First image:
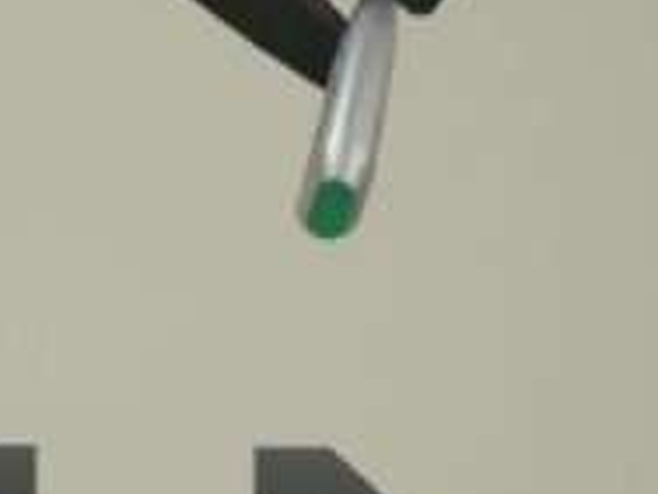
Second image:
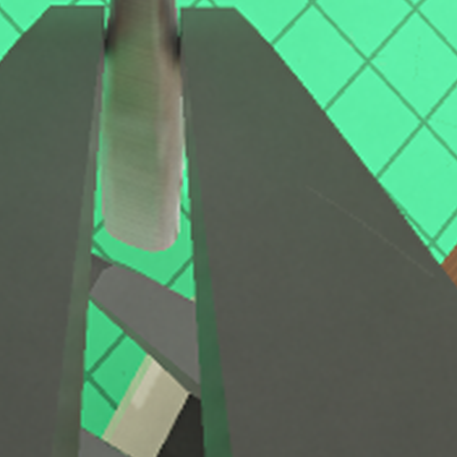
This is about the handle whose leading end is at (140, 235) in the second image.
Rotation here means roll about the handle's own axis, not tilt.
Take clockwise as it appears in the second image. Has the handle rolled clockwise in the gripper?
Yes
